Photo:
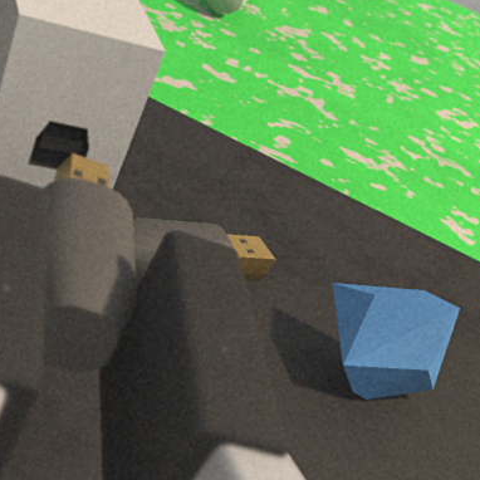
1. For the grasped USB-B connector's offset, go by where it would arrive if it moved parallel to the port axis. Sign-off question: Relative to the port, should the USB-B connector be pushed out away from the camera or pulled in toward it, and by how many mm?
In toward the camera, 1.1 mm
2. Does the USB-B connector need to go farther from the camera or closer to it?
Closer to the camera, by 1.1 mm.
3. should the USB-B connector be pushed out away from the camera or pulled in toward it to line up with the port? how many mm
pulled in toward the camera, 1.1 mm
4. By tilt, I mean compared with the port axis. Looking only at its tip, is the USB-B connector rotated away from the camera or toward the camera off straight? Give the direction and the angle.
Away from the camera, 7°
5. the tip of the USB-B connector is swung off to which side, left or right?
right
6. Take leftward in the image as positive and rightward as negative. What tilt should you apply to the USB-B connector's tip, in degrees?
9°
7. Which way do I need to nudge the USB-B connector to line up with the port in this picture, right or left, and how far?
Left, 1.7 mm
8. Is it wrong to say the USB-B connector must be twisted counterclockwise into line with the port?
No
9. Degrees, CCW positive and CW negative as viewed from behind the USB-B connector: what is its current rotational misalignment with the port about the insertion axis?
-3°
